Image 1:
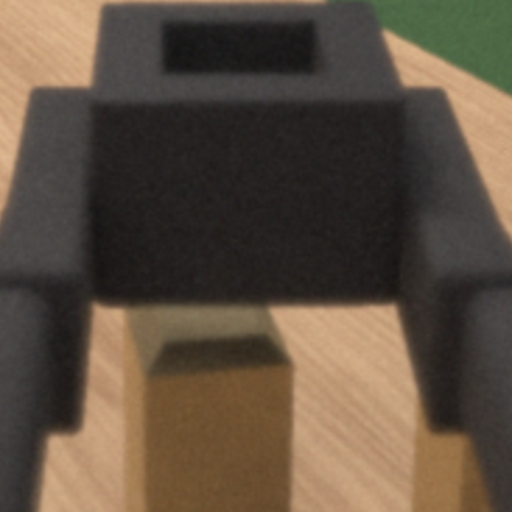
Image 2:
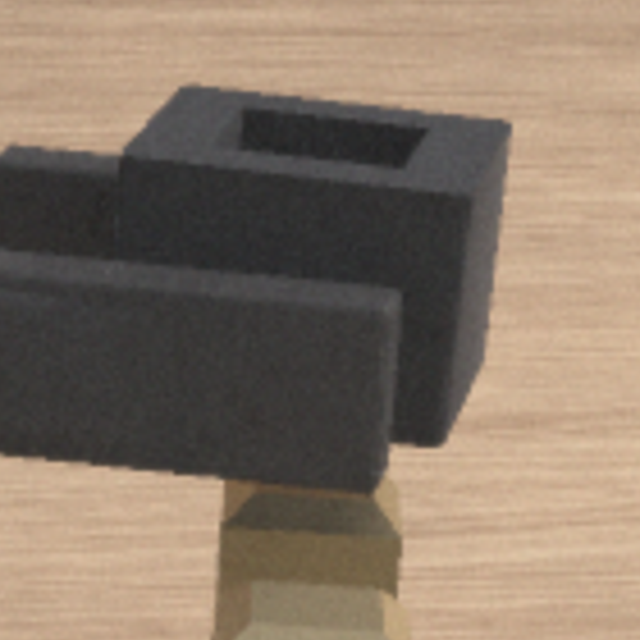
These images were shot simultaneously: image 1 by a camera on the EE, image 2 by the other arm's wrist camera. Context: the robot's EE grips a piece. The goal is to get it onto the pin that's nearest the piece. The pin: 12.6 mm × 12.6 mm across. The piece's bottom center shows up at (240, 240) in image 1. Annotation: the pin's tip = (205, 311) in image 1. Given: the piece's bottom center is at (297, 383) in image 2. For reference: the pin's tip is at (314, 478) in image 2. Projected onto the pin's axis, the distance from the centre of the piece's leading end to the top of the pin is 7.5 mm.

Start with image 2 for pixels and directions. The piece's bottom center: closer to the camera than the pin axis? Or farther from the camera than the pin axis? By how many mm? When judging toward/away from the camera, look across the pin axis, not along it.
Closer, 3 mm

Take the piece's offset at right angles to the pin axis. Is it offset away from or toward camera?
Toward

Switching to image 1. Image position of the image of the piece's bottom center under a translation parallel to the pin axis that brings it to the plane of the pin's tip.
(239, 320)

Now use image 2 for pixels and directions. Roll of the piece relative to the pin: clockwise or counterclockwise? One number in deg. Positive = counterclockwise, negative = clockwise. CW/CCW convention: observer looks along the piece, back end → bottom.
-9

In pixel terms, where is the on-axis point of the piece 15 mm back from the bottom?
(318, 168)

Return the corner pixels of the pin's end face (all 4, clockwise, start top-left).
(253, 456), (373, 464), (376, 501), (253, 492)

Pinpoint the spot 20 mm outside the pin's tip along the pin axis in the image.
(338, 197)

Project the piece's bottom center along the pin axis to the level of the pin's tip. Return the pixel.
(288, 487)

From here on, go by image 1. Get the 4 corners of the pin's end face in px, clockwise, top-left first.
(148, 291), (244, 283), (265, 333), (164, 342)

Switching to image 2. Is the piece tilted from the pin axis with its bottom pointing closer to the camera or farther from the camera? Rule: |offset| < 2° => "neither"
neither

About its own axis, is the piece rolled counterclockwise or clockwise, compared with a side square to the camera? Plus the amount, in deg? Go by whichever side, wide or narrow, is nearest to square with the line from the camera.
Clockwise, 8°

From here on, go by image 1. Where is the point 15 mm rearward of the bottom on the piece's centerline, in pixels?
(241, 70)

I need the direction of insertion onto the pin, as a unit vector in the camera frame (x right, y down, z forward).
[0.00, 0.96, 0.29]

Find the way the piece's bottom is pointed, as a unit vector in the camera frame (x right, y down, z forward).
[0.01, 0.96, 0.28]

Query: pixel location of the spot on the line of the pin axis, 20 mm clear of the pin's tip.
(206, 94)
